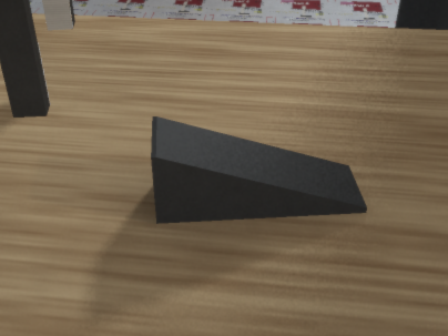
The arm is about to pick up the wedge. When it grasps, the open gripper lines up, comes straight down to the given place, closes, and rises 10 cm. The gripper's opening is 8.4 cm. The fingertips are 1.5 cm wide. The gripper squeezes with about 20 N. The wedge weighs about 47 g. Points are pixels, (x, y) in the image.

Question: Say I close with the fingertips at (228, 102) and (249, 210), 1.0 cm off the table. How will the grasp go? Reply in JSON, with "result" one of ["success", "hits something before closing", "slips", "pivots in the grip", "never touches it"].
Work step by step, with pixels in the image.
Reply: Way in: clear.
The fingers overlap it by 1.5 cm from their tips.
Width at the pads: 2.9 cm
Once gripped, the pads press on it head-on.
Weight: about 47 g
Center of mass: (229, 176), 0.6 cm horizontally from the middle of where it's gripped
The pads can hold that.
Answer: {"result": "success"}
